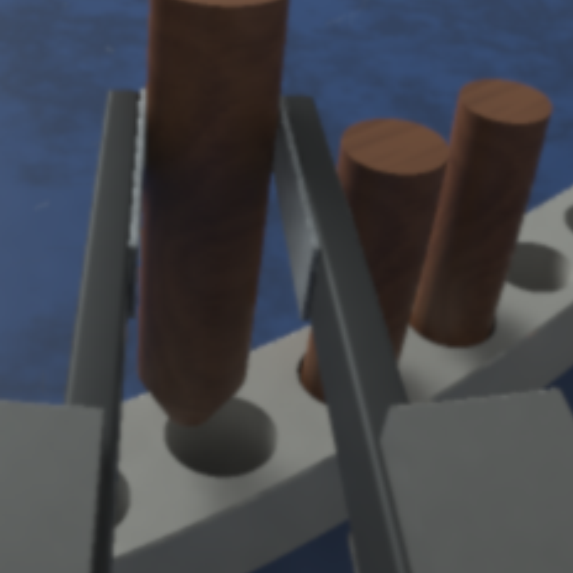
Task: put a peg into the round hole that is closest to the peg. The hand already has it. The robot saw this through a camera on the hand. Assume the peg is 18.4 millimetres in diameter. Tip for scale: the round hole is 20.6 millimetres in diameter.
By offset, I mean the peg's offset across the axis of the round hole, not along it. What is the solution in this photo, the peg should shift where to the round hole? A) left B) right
B
